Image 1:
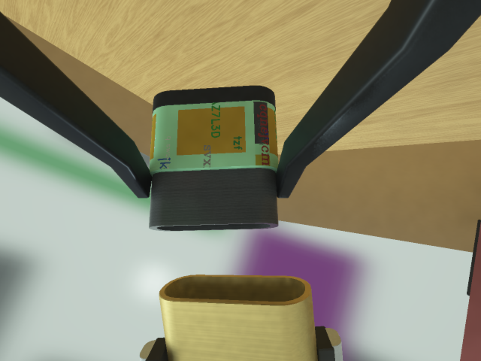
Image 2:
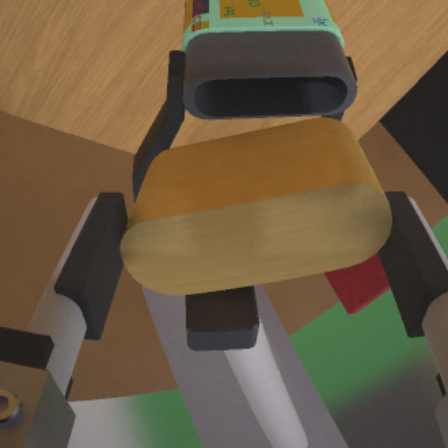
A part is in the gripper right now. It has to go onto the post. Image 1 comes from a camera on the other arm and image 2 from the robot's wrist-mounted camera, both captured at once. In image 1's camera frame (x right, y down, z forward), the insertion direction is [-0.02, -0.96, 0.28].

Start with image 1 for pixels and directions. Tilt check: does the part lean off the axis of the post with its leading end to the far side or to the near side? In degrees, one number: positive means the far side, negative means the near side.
-22

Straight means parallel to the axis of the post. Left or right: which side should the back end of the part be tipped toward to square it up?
Left

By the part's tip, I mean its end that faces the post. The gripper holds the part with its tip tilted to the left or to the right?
The tip is tilted to the left.

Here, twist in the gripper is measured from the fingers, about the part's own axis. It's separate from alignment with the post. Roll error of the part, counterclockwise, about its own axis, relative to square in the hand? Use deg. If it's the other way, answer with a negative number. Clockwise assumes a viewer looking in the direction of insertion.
13

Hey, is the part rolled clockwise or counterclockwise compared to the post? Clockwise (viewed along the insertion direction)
counterclockwise

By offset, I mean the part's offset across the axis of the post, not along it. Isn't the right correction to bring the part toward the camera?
No

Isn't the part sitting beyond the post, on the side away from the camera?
No
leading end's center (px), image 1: (231, 287)
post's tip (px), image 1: (213, 227)
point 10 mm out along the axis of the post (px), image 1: (213, 252)
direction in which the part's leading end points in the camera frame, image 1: [-0.11, -0.99, -0.10]
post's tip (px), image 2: (271, 97)
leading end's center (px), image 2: (251, 169)
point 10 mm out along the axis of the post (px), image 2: (275, 121)
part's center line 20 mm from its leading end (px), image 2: (253, 213)
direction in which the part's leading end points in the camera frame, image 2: [0.00, -0.41, 0.91]
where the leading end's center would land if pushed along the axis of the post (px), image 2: (245, 108)
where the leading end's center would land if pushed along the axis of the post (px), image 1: (231, 225)
